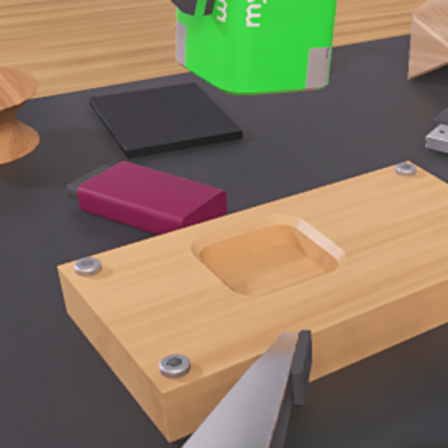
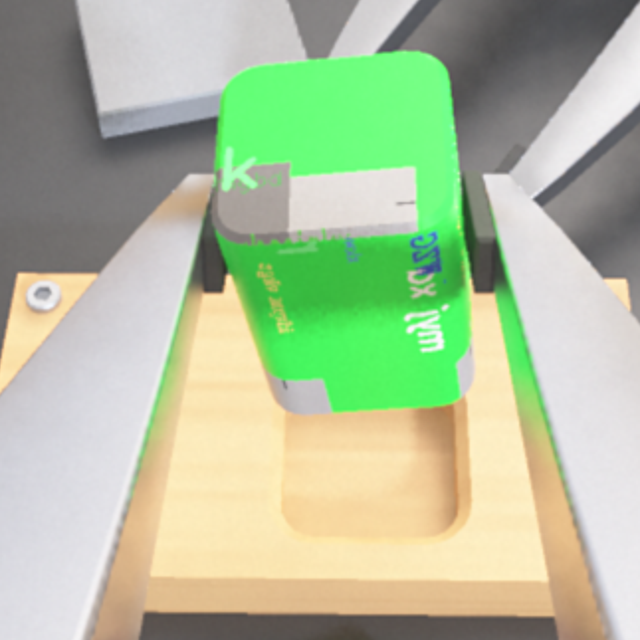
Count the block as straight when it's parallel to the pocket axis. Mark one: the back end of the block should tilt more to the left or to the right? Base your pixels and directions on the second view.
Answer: right

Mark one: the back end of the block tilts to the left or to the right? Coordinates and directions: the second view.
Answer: left

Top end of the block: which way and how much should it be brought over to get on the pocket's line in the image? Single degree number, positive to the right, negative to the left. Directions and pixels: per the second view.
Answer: 7°

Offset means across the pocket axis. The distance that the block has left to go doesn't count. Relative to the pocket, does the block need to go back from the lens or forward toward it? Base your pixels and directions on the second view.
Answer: Back from the lens, 4.7 mm.

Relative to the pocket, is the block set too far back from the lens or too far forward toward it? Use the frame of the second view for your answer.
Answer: Too far forward toward the lens, 4.7 mm.
